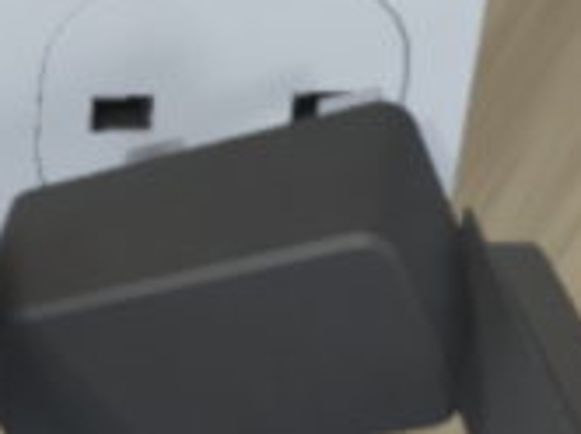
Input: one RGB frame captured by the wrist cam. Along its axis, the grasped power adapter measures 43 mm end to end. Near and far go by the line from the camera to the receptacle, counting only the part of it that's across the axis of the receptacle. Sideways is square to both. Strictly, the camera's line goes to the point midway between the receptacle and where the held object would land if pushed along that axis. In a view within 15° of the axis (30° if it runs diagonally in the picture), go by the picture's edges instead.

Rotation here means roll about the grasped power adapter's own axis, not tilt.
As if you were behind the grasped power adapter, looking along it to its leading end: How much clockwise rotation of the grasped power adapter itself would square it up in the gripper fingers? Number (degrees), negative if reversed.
27

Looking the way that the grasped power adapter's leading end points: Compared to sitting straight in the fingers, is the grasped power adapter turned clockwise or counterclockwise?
Counterclockwise

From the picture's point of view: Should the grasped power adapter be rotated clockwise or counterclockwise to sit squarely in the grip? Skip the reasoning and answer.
Clockwise

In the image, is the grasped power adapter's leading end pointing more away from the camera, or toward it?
Away
